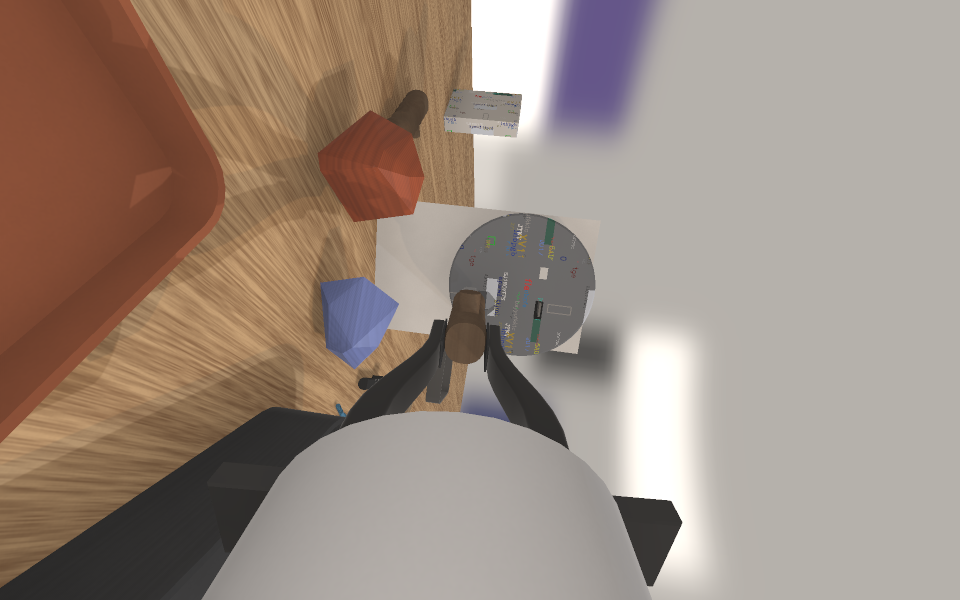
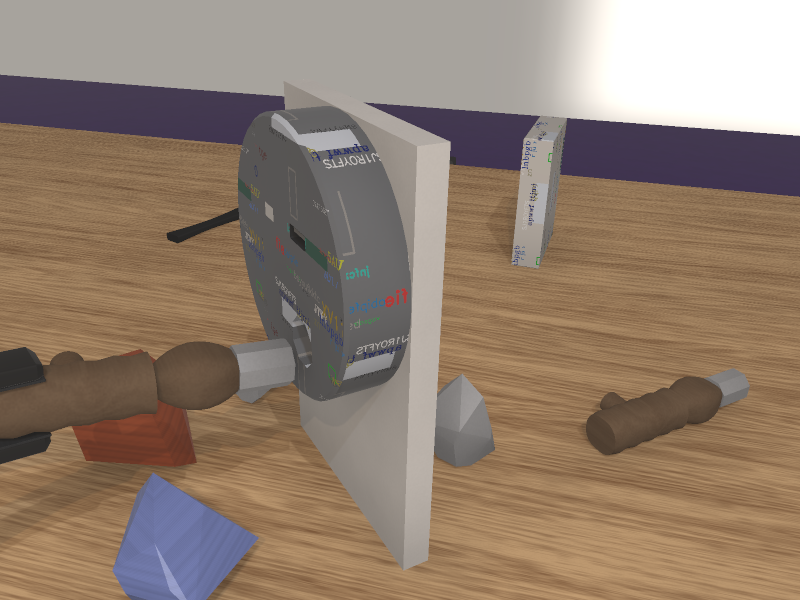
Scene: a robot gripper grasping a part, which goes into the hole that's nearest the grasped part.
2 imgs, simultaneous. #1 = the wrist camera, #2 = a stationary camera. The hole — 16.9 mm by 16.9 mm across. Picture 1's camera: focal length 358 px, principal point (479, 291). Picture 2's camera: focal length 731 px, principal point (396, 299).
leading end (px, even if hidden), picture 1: (469, 297)
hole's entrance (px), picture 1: (482, 303)
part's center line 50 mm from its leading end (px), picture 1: (467, 318)
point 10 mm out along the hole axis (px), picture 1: (480, 307)
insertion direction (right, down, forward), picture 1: [0.10, -0.21, 0.97]
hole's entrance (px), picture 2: (302, 342)
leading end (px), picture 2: (287, 361)
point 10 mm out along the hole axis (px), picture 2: (273, 349)
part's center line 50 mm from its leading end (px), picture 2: (135, 384)
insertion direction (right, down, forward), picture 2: [0.88, -0.21, 0.44]
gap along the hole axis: 4.2 mm
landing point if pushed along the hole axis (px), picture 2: (299, 358)
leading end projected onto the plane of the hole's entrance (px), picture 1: (470, 296)

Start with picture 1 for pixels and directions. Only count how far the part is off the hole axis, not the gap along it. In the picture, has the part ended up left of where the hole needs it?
Yes

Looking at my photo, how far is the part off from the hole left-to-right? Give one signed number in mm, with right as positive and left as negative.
-8.2 mm

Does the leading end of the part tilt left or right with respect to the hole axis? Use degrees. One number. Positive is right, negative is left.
-6

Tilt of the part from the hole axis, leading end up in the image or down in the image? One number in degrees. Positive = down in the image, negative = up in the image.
1

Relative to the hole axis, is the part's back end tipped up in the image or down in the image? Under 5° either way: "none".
none

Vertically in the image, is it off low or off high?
High

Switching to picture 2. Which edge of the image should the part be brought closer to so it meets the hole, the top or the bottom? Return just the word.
top

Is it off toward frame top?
No
